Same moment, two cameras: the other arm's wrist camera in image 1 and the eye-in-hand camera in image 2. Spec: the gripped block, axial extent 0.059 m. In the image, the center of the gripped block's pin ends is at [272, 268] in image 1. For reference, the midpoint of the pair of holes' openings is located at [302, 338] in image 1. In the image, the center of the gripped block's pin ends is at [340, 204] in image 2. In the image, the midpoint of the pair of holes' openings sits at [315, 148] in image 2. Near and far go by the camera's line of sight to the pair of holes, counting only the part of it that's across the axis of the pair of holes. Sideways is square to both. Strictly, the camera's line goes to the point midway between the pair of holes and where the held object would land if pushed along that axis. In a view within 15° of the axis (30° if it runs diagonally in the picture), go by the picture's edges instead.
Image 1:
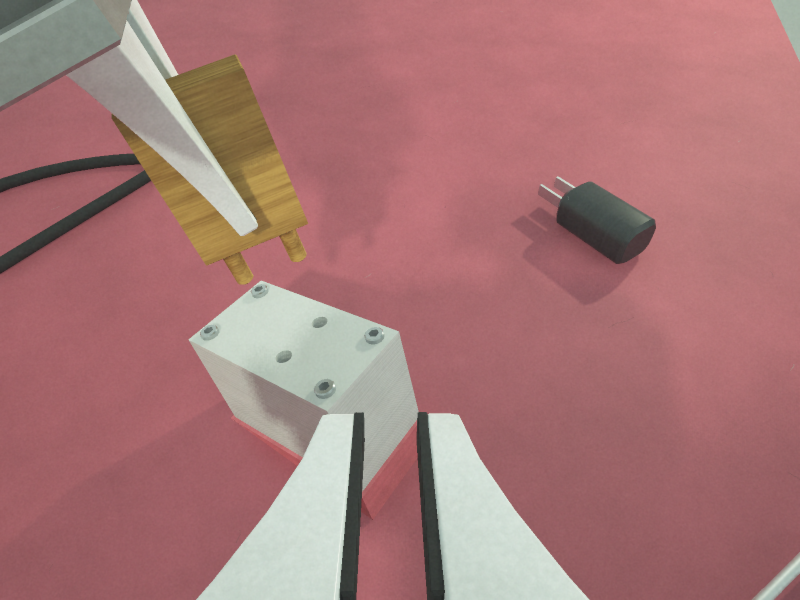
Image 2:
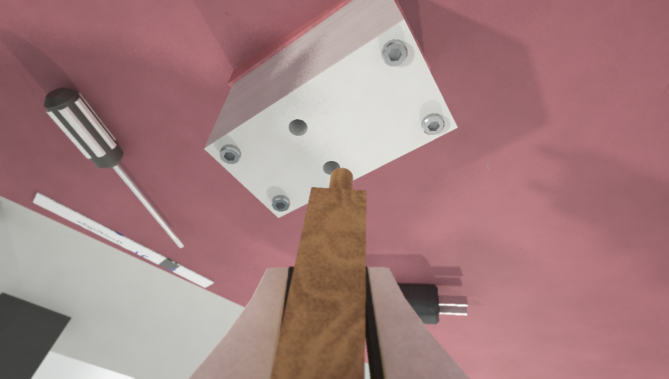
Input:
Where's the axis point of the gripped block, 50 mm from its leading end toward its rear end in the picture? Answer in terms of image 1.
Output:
[194, 118]
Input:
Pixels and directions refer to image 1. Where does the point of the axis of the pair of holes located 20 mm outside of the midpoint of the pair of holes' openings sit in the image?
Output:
[282, 292]
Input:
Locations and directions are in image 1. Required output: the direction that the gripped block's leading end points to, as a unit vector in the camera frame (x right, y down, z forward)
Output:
[0.20, 0.67, 0.71]
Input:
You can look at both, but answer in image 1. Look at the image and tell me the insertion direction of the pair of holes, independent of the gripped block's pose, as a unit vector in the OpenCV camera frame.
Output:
[0.17, 0.75, 0.64]
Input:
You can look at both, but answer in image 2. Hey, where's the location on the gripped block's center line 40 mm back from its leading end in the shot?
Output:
[325, 365]
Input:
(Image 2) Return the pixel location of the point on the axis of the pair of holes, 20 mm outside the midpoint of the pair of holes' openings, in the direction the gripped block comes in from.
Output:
[313, 193]
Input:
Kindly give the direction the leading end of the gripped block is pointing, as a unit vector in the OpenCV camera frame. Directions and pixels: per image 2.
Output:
[0.08, -0.60, 0.80]
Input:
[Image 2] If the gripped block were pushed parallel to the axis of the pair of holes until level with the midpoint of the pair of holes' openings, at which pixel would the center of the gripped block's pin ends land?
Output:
[338, 147]
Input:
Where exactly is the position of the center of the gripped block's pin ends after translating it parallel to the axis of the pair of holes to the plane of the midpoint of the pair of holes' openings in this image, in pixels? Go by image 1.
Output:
[296, 327]
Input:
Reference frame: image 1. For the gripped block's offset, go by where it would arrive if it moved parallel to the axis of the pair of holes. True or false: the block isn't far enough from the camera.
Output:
False
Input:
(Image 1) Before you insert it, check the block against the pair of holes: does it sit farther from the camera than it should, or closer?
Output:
Farther
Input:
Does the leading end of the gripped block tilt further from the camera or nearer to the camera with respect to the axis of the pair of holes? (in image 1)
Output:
Further
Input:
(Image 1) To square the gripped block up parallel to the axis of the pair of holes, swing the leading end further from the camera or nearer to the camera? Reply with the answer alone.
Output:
Nearer
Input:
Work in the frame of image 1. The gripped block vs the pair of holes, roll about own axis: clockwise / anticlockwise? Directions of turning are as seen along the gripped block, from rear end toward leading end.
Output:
Clockwise
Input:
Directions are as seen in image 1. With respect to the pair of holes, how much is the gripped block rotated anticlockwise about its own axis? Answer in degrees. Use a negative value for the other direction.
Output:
-34
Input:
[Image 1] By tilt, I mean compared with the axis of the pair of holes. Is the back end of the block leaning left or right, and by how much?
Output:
Left, 4°
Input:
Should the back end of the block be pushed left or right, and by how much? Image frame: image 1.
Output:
Right, 4°
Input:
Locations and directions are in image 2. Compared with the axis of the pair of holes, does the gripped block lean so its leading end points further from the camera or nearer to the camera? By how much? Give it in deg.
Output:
Further, 4 degrees
